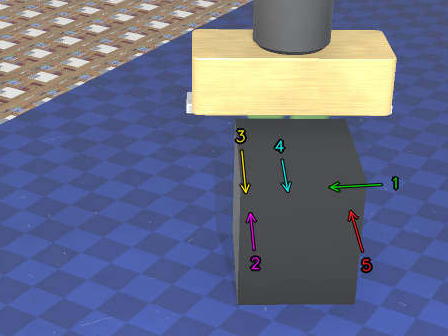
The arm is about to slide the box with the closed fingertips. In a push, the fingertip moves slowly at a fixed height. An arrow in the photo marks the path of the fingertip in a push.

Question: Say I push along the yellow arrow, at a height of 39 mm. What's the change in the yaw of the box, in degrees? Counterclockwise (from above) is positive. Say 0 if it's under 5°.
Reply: 6
